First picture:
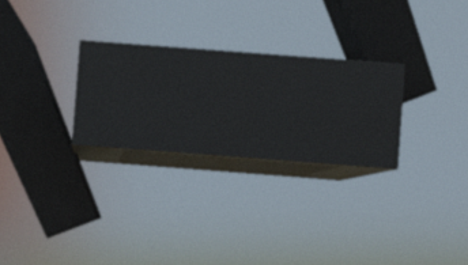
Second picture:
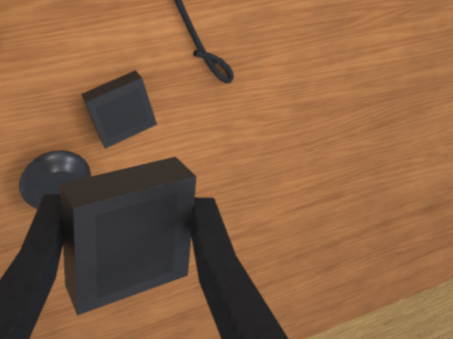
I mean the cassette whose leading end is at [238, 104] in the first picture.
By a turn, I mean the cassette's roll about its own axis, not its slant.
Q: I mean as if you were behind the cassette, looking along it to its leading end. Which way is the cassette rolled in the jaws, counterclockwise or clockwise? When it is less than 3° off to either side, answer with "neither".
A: counterclockwise
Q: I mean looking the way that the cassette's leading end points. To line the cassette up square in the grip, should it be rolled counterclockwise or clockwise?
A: clockwise
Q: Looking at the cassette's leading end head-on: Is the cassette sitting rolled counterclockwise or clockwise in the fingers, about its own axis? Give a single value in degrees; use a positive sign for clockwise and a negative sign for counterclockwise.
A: 25
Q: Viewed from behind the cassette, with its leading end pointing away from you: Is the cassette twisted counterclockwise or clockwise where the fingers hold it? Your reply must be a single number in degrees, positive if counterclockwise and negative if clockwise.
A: 25
